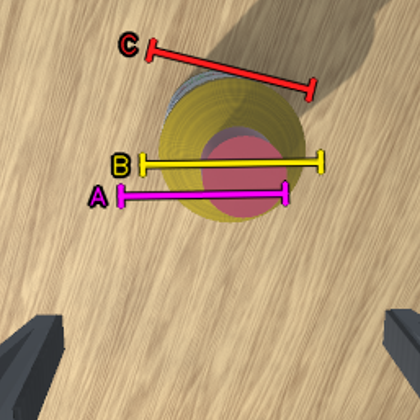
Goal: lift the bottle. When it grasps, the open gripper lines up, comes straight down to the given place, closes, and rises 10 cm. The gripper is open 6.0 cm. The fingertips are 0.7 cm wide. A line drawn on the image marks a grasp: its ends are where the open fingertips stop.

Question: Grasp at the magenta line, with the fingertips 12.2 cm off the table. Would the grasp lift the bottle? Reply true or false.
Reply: false
